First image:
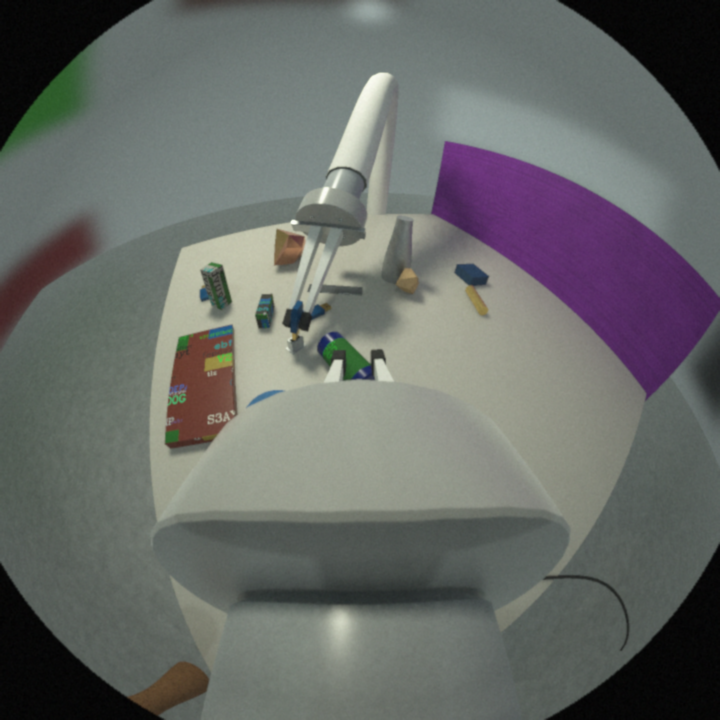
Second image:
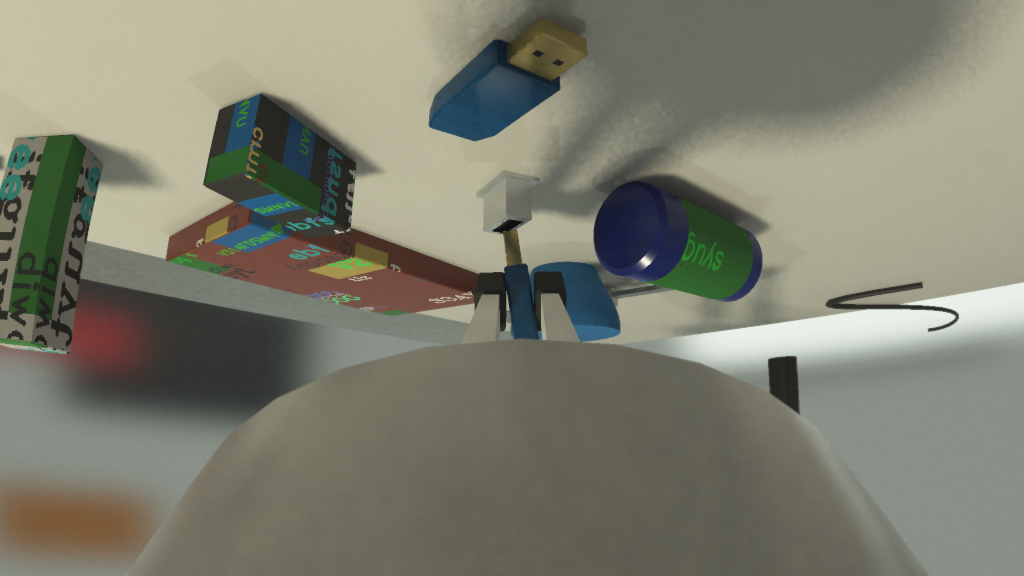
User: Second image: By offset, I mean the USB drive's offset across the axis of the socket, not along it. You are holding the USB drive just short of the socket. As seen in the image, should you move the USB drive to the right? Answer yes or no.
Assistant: No
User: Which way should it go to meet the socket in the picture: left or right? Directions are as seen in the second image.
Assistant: Left
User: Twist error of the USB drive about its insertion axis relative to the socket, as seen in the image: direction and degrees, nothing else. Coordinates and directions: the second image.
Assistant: counterclockwise 29°
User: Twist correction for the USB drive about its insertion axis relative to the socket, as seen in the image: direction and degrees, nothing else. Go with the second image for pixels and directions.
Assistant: clockwise 29°
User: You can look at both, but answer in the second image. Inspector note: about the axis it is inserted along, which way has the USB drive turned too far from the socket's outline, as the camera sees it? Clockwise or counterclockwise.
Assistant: counterclockwise
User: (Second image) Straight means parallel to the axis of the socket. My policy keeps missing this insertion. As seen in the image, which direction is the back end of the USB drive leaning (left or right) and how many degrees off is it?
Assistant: Right, 8 degrees
